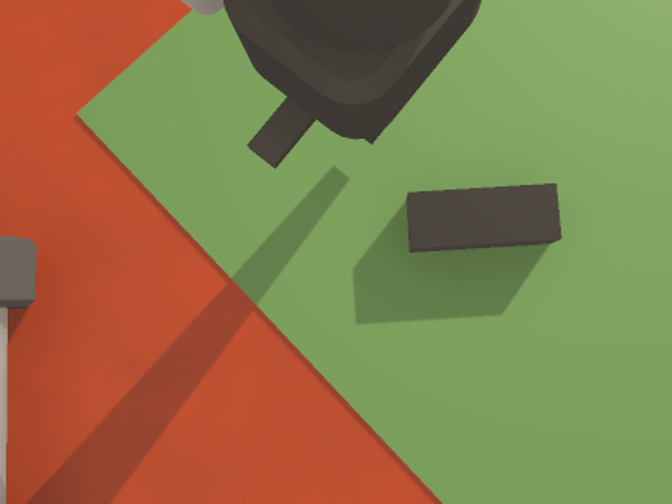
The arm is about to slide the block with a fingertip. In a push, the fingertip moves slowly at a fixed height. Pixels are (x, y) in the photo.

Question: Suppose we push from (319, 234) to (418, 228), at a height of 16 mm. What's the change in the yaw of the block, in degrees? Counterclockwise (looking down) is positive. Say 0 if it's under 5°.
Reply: 0
